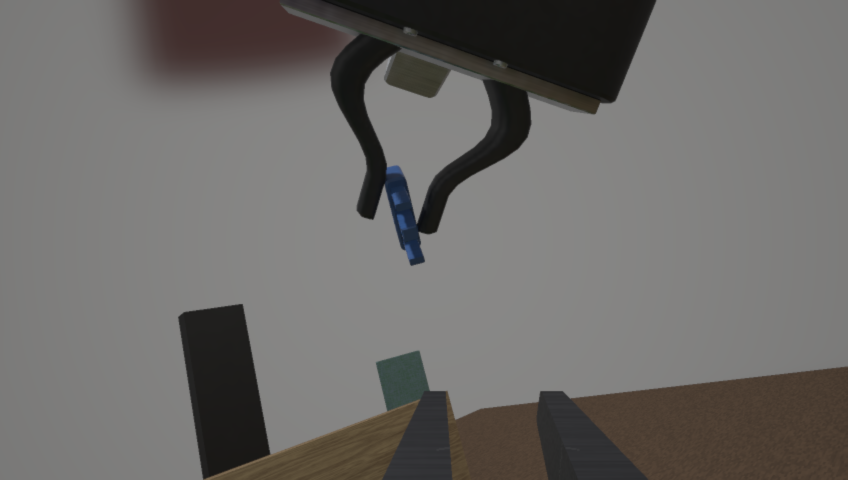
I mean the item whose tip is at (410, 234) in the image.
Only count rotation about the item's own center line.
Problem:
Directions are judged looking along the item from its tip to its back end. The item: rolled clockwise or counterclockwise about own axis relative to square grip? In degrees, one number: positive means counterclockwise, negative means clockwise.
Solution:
30
